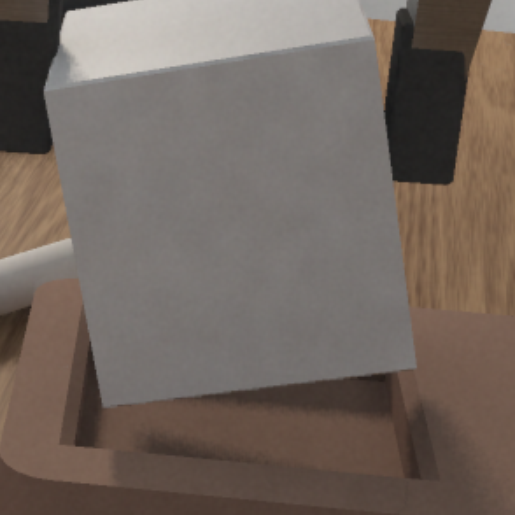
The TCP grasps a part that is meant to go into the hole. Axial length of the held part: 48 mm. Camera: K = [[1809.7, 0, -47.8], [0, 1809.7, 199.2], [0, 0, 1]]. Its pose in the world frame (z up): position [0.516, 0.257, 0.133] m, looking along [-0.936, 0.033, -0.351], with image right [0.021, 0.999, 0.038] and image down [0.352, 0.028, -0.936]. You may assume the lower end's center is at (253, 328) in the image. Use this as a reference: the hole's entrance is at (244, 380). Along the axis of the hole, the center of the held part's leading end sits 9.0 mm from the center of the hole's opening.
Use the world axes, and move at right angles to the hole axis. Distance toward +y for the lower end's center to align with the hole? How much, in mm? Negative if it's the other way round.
-0.4
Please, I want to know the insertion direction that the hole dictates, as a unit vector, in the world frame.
[0.00, 0.00, -1.00]
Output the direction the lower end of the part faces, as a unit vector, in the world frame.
[0.05, 0.23, -0.97]
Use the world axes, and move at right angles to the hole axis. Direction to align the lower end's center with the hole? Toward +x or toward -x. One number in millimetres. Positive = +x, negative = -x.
-0.5
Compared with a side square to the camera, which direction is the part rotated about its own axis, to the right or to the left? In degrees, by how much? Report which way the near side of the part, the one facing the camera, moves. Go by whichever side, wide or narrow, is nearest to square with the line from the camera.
2 deg left
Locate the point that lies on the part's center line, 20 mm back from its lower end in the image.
(233, 205)
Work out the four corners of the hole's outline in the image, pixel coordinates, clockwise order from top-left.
(94, 303), (391, 329), (424, 473), (73, 439)
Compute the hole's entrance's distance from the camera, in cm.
28.2 cm
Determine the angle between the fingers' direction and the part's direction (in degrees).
14
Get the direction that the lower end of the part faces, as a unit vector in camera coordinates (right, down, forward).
[0.19, 0.93, 0.31]
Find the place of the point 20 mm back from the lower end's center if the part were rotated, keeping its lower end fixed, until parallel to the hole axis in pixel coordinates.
(266, 204)
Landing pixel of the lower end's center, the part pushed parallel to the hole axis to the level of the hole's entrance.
(247, 381)
